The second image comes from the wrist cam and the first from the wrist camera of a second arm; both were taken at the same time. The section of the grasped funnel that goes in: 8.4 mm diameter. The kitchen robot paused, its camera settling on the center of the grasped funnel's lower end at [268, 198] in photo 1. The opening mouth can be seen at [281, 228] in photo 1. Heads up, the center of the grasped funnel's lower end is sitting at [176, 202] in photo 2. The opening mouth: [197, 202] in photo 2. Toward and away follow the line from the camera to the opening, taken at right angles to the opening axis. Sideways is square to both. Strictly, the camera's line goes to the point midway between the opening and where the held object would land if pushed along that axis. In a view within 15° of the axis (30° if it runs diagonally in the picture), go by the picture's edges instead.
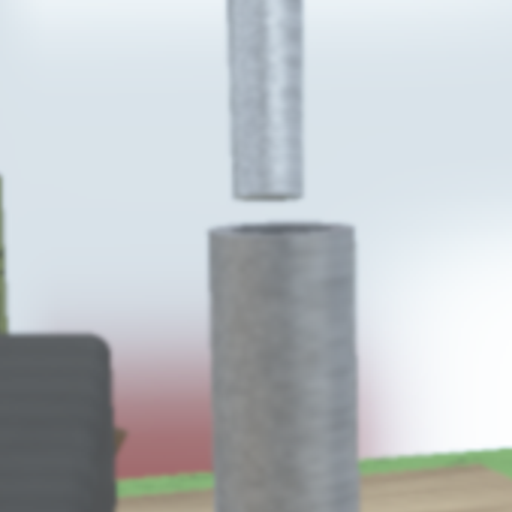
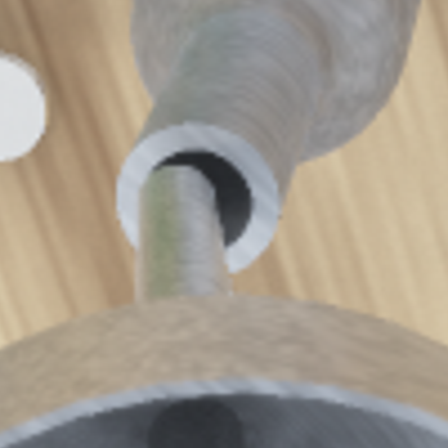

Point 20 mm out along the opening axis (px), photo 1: [277, 15]
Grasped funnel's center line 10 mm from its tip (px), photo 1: [266, 92]
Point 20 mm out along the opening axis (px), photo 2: [157, 298]
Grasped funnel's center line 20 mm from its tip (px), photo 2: [184, 301]
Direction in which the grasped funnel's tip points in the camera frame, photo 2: [-0.01, -0.52, 0.86]
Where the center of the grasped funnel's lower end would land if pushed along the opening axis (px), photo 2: [182, 188]
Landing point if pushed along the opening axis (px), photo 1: [268, 230]
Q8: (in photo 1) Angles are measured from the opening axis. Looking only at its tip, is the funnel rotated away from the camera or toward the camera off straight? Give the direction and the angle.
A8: Toward the camera, 11°
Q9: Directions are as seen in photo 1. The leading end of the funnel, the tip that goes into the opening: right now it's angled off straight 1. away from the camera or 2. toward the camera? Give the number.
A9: 2
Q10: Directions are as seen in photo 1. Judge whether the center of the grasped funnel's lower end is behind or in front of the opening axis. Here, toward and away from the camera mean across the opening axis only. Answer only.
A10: In front
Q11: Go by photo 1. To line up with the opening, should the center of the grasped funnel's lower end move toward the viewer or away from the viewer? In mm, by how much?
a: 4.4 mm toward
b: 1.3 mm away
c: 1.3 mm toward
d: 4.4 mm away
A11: b
